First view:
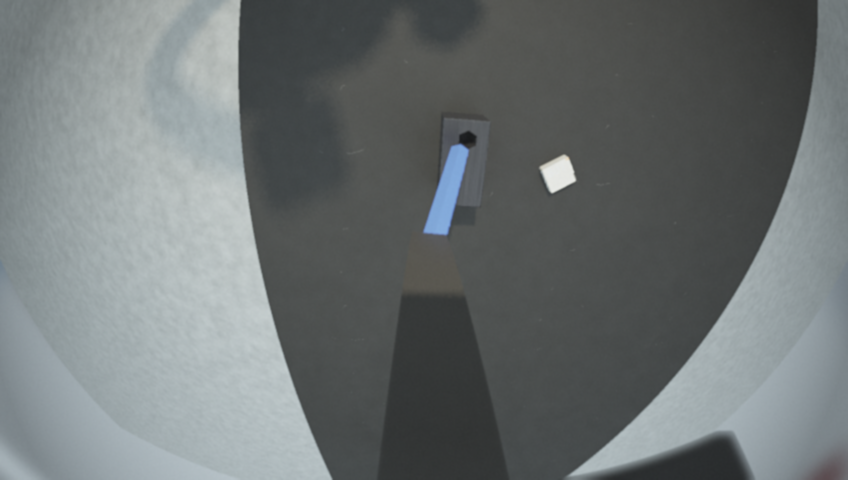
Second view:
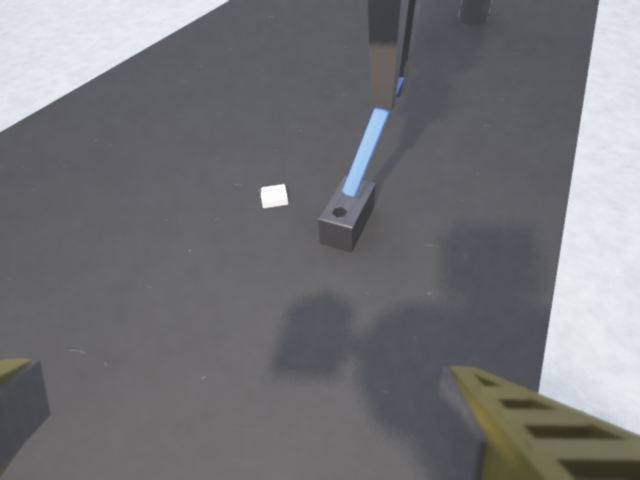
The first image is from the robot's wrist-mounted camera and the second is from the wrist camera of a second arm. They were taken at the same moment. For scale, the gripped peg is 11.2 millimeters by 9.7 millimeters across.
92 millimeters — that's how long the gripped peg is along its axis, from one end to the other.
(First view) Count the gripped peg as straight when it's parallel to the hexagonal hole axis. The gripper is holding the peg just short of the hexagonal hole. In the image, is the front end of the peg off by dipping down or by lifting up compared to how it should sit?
up

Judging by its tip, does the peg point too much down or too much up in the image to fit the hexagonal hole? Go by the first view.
up

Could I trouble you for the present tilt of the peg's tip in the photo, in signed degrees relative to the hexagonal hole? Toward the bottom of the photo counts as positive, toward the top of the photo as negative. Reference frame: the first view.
-21°

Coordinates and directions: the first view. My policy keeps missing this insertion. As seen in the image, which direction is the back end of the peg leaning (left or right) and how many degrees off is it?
Left, 14 degrees

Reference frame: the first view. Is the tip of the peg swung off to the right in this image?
Yes.

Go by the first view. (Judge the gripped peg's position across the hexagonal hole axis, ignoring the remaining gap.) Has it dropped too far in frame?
Yes

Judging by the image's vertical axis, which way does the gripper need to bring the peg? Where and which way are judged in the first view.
Up

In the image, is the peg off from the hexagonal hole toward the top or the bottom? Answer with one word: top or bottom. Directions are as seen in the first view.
bottom

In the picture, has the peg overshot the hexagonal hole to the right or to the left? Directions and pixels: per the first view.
It has overshot to the left.

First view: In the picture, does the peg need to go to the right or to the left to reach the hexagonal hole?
It needs to go to the right.

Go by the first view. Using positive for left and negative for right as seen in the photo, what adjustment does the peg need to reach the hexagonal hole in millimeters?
-7.2 mm
